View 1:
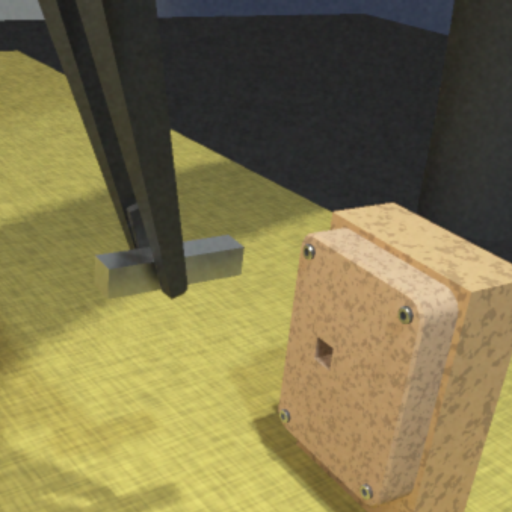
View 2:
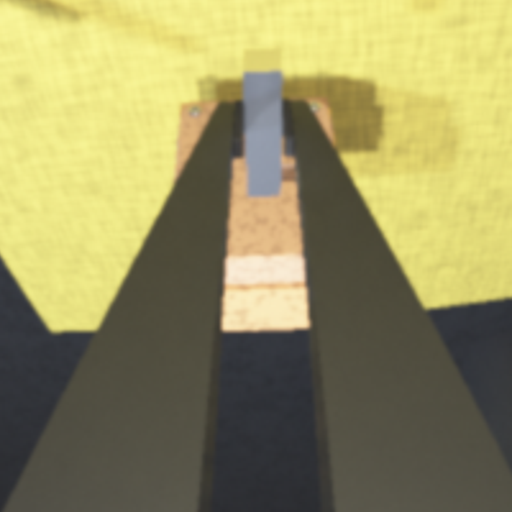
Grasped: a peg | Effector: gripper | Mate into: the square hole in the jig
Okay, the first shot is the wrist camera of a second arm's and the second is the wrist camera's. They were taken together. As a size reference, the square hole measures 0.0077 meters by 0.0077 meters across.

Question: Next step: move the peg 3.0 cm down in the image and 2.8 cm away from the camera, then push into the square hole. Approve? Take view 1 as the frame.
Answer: Yes. It's already straight, so go ahead.
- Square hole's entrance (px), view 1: (323, 353)
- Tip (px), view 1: (234, 254)
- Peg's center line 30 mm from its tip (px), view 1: (120, 274)
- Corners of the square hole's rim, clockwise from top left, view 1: (317, 336), (333, 348), (329, 370), (314, 358)
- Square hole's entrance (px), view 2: (282, 173)
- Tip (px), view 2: (264, 184)
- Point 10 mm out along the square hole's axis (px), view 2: (282, 150)
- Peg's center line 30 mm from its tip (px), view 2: (262, 78)
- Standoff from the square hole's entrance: 3.9 cm
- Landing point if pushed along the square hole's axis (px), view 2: (265, 281)
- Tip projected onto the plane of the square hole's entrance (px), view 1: (361, 233)
